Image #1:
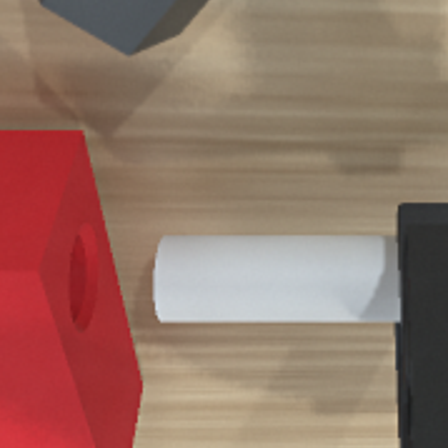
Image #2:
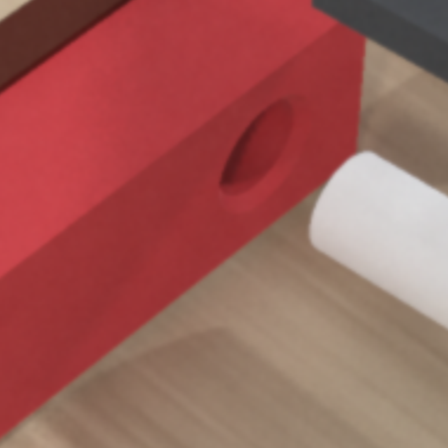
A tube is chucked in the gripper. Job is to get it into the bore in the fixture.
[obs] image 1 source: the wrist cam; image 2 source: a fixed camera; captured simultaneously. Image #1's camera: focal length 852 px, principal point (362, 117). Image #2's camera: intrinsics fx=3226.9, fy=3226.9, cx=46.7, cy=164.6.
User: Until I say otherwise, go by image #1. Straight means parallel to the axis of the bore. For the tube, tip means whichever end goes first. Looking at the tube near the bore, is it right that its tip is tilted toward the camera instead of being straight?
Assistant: No
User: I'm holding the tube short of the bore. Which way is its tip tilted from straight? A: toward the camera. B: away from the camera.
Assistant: B
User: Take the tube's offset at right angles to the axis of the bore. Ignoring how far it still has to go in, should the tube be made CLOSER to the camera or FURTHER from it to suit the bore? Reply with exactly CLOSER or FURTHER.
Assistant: FURTHER
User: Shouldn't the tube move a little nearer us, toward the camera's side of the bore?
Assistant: No
